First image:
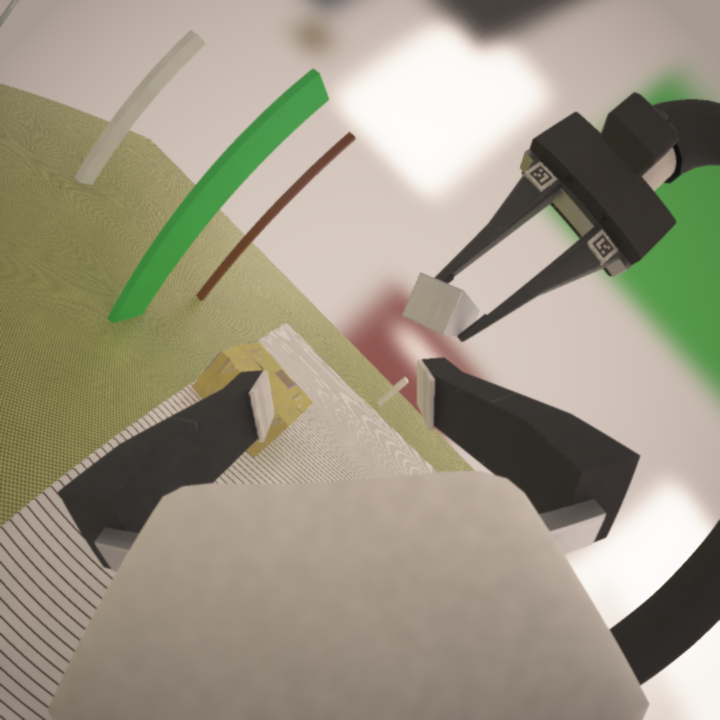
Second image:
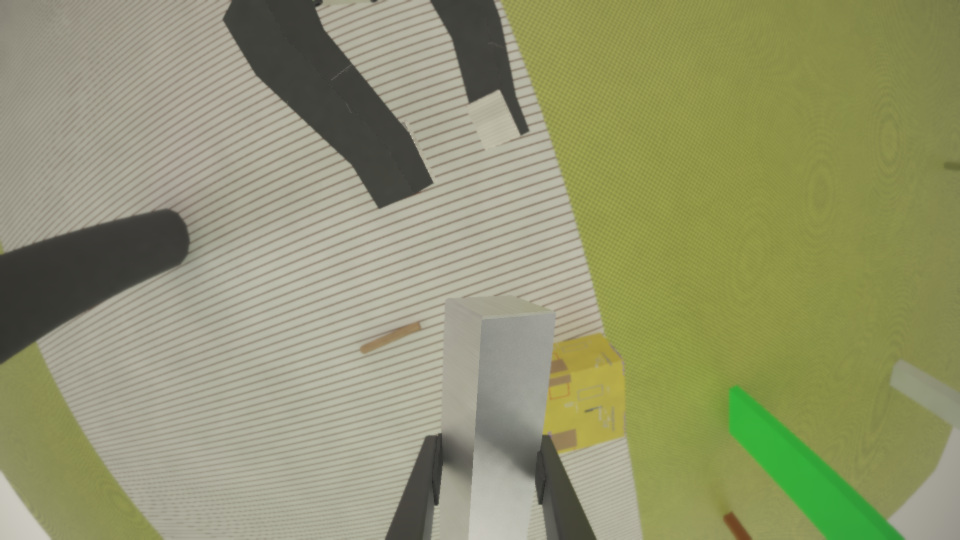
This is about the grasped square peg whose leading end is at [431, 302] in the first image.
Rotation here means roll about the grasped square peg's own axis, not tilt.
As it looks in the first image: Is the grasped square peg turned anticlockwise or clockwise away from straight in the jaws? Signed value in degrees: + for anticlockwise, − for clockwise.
28
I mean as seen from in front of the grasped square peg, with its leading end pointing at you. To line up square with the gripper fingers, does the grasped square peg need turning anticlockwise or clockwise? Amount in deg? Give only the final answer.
clockwise, 28°
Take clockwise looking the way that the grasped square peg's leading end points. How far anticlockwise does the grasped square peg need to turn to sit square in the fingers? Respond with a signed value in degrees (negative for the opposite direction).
28
